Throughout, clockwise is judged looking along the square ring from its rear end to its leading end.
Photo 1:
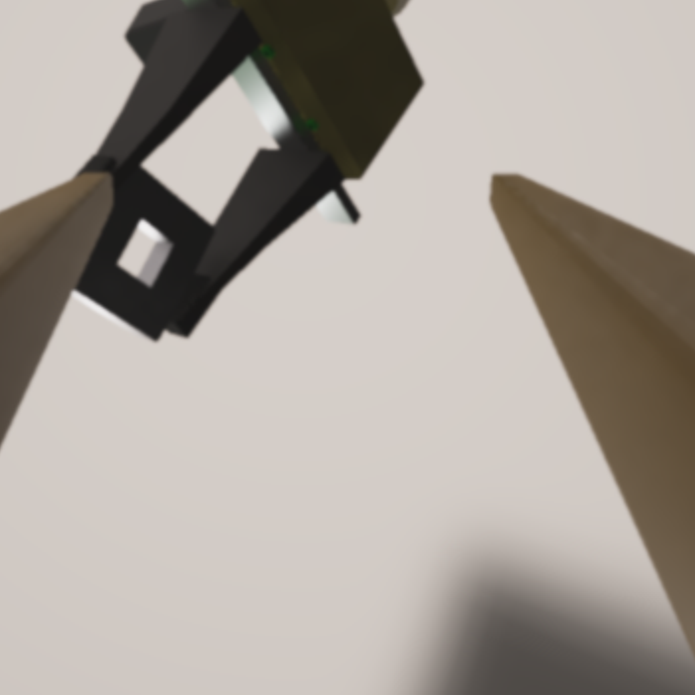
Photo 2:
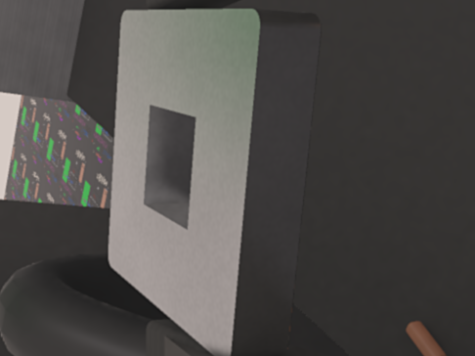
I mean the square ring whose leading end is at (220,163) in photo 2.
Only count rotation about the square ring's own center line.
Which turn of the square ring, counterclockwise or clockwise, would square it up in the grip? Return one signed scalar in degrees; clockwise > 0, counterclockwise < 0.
-12
